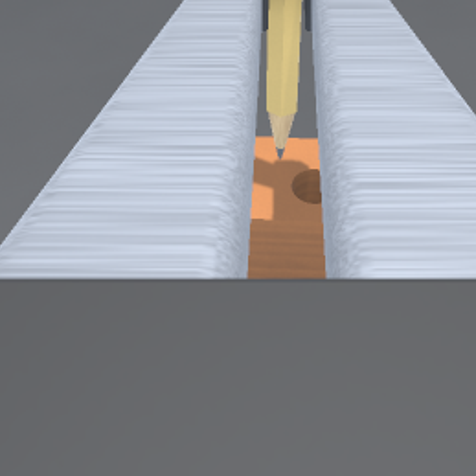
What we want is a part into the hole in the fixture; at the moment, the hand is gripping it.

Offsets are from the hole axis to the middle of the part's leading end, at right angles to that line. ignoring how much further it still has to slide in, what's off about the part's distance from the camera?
it's too far

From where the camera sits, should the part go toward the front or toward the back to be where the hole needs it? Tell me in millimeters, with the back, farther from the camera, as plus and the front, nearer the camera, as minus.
-2.6 mm

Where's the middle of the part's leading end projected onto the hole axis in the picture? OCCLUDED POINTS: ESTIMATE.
(315, 165)

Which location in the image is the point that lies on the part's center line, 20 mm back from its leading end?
(282, 94)

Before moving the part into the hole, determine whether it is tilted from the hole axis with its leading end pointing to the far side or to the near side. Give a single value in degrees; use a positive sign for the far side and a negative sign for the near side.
0.0

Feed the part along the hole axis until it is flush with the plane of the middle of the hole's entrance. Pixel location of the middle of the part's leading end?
(280, 177)

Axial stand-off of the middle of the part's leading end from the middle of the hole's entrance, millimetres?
6.7 mm

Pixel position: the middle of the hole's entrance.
(314, 186)

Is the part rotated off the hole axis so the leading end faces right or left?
left

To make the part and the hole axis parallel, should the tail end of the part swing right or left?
left

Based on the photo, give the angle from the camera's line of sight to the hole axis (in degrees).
45.2

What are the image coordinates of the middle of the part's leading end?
(280, 157)

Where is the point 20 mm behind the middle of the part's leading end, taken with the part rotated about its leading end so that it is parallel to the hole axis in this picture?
(279, 94)

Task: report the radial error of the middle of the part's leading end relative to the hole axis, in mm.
9.2
